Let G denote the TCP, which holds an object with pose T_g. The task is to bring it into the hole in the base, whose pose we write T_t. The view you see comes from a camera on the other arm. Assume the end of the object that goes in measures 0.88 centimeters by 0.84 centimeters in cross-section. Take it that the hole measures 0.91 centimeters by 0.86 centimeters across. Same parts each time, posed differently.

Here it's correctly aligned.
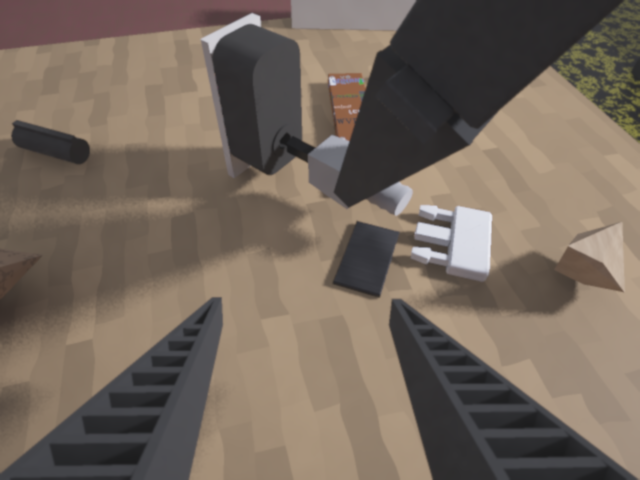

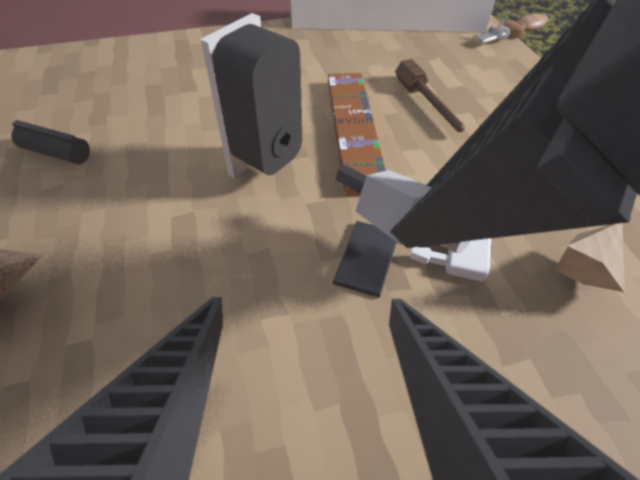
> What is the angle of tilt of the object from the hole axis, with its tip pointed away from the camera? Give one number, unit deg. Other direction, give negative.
6
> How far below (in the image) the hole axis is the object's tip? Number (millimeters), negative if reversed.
1.5
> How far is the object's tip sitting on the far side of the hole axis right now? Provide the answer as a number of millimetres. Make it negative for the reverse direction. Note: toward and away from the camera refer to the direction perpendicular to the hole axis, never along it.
-1.8
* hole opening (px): x=285, y=141
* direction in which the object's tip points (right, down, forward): [-0.73, -0.48, 0.47]
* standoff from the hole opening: 37.1 mm

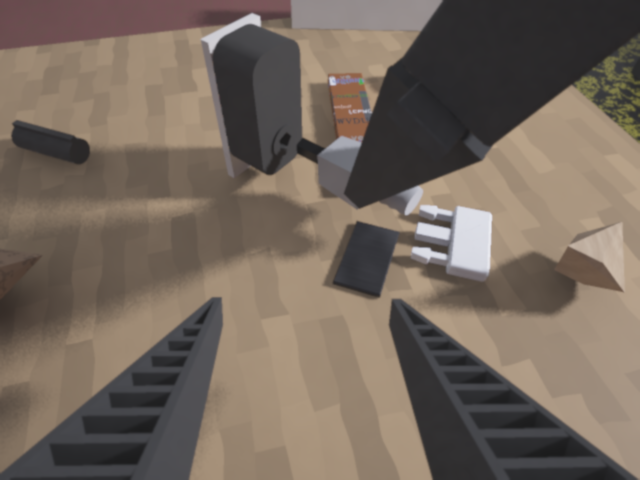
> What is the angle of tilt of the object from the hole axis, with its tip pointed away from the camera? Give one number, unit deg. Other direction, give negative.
2
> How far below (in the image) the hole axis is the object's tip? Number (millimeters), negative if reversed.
-1.6
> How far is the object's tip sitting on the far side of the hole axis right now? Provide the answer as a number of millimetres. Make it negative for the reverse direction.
3.2
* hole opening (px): x=285, y=141
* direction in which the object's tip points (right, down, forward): [-0.78, -0.47, 0.42]
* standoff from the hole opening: 7.8 mm

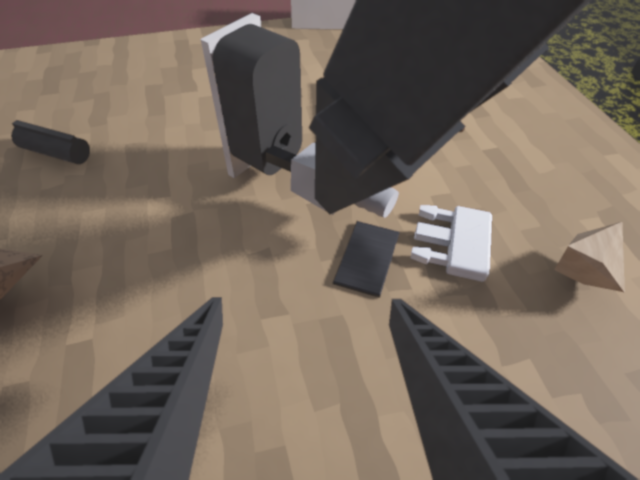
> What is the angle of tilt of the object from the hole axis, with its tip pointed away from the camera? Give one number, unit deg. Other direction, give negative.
-4
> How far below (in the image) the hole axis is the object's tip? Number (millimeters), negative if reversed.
9.0
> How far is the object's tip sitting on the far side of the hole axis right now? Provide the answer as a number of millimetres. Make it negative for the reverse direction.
-8.1
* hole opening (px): x=285, y=141
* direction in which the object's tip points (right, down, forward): [-0.85, -0.41, 0.33]
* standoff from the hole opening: 0.6 mm

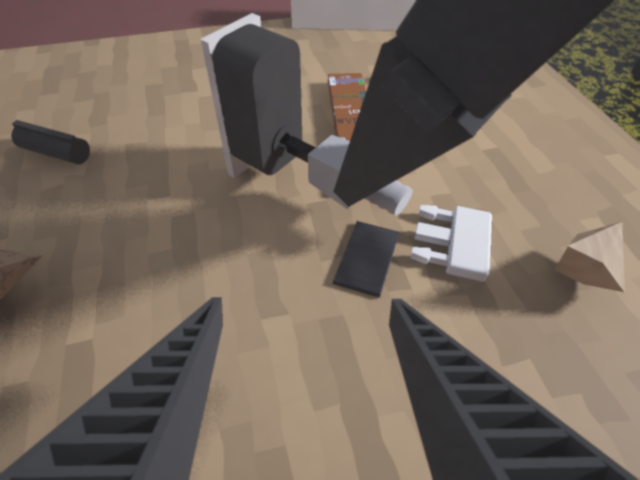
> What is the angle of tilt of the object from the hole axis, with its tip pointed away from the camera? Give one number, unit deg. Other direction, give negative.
0
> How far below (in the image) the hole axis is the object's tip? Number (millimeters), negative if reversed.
0.0
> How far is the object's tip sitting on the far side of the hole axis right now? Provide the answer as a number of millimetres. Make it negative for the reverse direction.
0.0
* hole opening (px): x=285, y=141
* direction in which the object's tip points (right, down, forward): [-0.79, -0.48, 0.38]
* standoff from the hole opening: 3.7 mm

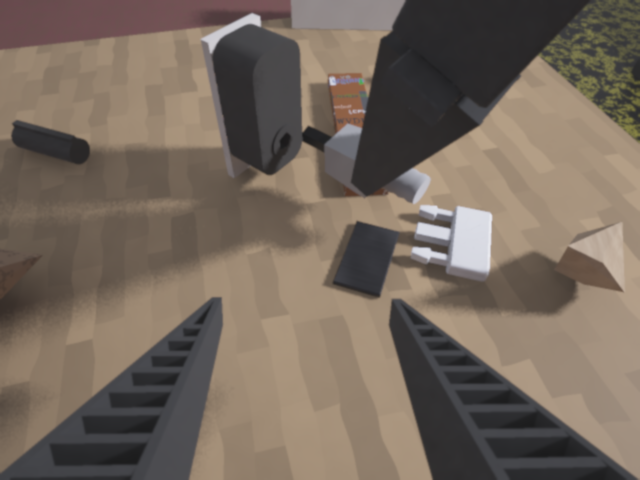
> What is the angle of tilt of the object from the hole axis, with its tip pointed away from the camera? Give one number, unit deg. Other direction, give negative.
0
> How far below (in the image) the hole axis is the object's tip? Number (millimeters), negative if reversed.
-8.2
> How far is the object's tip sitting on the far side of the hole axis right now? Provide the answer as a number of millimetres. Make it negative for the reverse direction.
2.8
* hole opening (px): x=285, y=141
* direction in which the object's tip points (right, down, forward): [-0.79, -0.48, 0.38]
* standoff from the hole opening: 7.9 mm

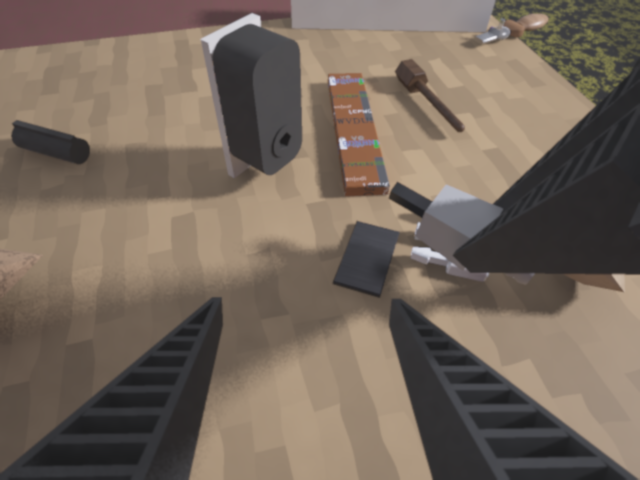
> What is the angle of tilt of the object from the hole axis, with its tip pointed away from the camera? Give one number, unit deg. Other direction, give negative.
-5
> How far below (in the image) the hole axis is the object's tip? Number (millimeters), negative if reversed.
-3.0
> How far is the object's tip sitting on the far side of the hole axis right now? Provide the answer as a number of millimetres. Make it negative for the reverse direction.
-3.6
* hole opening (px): x=285, y=141
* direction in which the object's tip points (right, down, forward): [-0.80, -0.52, 0.29]
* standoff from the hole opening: 64.2 mm

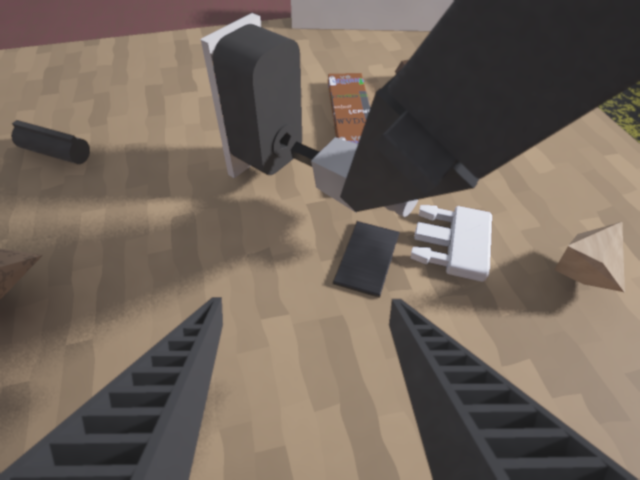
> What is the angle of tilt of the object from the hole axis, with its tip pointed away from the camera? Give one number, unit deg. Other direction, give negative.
2
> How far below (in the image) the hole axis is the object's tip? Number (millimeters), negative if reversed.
1.3
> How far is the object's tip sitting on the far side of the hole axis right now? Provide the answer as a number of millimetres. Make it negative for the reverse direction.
-1.4
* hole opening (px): x=285, y=141
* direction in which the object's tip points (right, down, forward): [-0.79, -0.44, 0.43]
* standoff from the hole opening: 8.5 mm
